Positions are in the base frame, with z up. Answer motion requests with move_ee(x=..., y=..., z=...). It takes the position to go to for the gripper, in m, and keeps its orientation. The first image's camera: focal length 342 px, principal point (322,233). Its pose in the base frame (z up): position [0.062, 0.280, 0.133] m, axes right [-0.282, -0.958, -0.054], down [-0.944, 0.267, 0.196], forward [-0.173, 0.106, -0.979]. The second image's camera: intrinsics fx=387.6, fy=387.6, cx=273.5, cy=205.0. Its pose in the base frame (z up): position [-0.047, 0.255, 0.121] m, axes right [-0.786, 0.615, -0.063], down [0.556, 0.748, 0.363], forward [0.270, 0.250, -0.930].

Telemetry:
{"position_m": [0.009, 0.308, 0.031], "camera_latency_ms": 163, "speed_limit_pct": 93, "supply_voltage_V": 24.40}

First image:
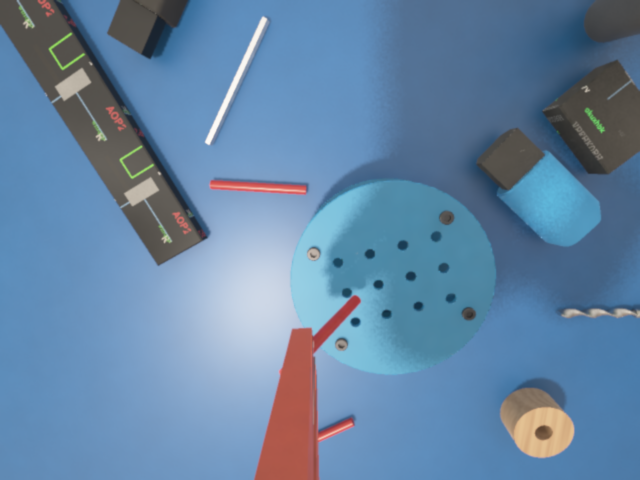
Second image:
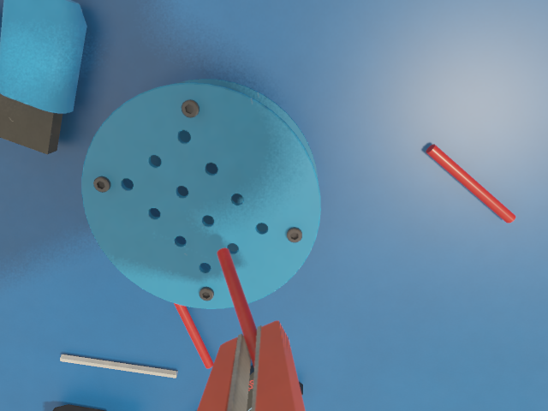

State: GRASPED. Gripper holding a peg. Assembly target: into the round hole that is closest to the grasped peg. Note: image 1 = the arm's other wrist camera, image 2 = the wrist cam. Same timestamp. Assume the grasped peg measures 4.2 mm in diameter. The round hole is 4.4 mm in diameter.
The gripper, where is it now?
[0.009, 0.308, 0.031]
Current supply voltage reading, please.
24.40 V
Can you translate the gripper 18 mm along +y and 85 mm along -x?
move_ee(x=-0.076, y=0.326, z=0.031)
